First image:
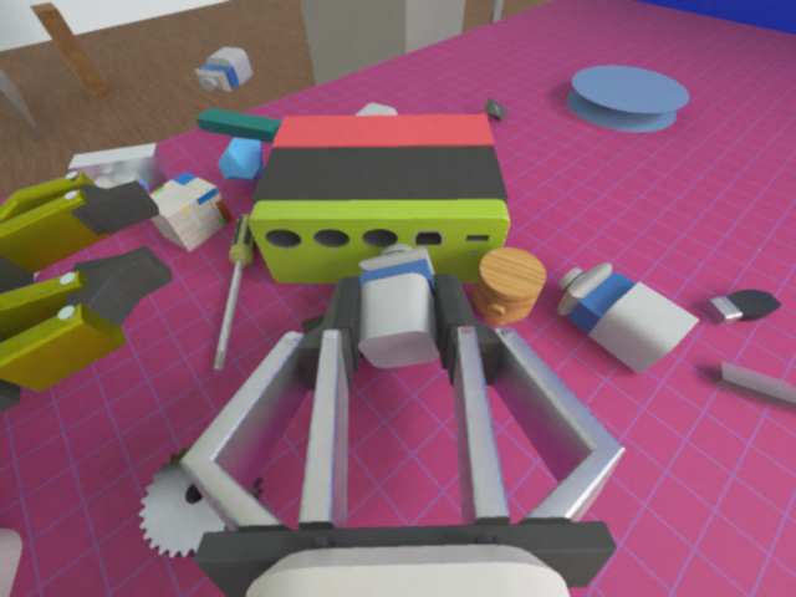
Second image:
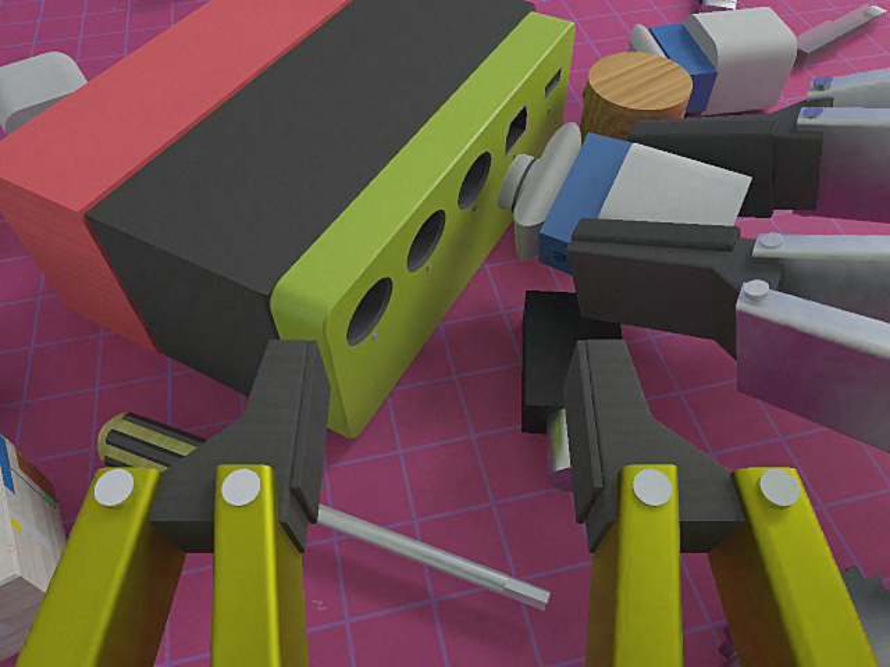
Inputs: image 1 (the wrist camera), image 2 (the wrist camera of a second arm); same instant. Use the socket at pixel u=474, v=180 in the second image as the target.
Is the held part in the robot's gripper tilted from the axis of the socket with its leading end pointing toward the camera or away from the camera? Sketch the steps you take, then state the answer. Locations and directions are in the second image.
If it were straight, the held part would be seen about 73° from end-on
It's seen about 74° from end-on
Its back end leans 74 - 73 = 1° away from the camera, so its leading end points toward the camera
Answer: Toward
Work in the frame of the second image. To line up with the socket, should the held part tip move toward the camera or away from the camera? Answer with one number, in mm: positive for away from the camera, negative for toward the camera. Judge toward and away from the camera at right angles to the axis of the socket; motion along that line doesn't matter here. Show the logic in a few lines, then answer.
The second image: leading end at (509, 180), socket at (474, 180)
The first image: leading end at (396, 252), socket at (380, 238)
Let g be the gap along the axis, d the offset away from the second image's camera, and s the offset downward in the second image
s ≈ -3.2 mm
In the second image it looks 9.4 mm out along the axis: 0.94 g + 0.34 d = 9.4
In the first image it looks 9.8 mm across the axis (right is positive): 0.81 d - 0.59 s = 9.8
Solving: g = 6.5 mm, d = 9.8 mm
Answer: -9.8
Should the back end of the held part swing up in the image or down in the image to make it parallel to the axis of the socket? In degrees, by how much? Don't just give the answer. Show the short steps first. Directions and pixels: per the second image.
Leading end at (509, 180)
30 mm back along its center line: (609, 212)
If it were straight, that would be at (608, 214)
The difference has a component of 1.6 px up in the image
At about 3.77 px/mm, that's 1.6 / 3.77 = 0.4 mm
Its back end leans asin(0.4 / 30) = 1° that way, so its leading end points down in the image
Answer: Down, 1°
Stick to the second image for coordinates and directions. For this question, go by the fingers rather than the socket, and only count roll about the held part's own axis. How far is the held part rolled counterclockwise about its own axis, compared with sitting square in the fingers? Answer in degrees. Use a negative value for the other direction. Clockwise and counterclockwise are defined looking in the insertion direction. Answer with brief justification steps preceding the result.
Across its leading end, its midline runs from (497, 203) to (521, 157)
Square in the fingers, that would run from (497, 197) to (521, 163)
So it's rolled about 16° counterclockwise
Answer: 16
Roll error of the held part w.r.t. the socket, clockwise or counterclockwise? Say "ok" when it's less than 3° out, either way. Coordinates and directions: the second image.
Counterclockwise
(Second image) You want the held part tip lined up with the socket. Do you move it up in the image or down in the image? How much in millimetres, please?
Down, 3.2 mm
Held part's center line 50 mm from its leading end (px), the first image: (399, 330)
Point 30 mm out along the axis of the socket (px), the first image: (377, 280)
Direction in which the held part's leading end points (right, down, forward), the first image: [-0.02, -0.81, 0.59]
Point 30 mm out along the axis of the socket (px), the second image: (575, 215)
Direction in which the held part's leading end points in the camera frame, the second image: [-0.89, -0.36, 0.27]
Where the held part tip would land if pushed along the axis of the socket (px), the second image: (489, 173)
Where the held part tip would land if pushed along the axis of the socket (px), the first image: (397, 243)
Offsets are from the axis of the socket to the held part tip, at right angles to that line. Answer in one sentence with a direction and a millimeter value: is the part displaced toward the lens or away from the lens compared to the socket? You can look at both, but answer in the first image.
It is displaced 3.5 mm away from the lens.
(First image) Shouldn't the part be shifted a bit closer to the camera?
Yes
